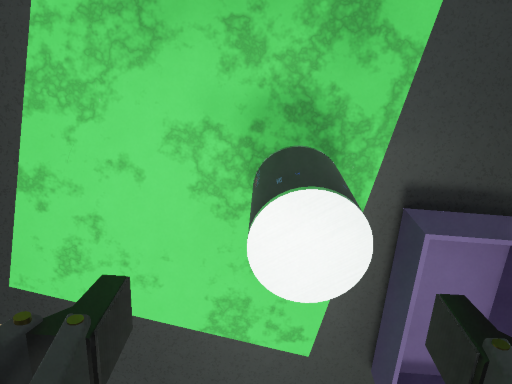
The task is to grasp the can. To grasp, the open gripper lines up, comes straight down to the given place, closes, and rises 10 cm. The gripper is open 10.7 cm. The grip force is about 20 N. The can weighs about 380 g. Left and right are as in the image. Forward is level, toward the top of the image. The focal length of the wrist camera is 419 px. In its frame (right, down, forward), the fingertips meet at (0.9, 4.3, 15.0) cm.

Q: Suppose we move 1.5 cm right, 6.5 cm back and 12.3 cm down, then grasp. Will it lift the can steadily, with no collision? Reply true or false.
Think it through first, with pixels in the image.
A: Open fingertips: (217, 281) and (373, 290)
Their height above the table: 8.2 cm
Way in: clear.
The fingers overlap it by 2.8 cm from their tips.
They meet a corner or a slope.
That's too steep for friction to hold.
Answer: false

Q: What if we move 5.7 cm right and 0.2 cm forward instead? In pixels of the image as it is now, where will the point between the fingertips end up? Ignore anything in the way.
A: (442, 308)

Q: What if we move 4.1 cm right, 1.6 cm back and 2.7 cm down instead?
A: (372, 306)

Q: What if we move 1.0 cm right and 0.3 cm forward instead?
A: (308, 303)
